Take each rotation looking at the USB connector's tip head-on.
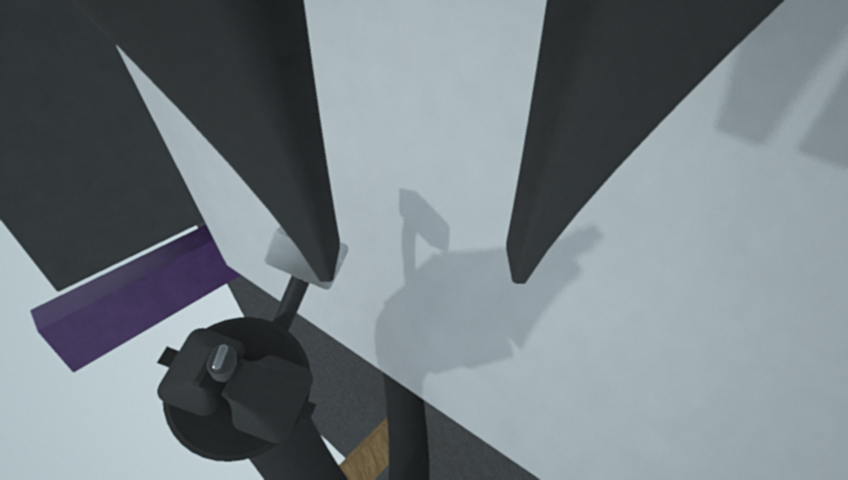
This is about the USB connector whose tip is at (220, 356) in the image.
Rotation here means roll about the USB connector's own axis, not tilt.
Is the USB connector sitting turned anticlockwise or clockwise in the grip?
anticlockwise
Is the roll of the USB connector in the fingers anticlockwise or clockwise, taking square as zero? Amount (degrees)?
8.8 degrees anticlockwise
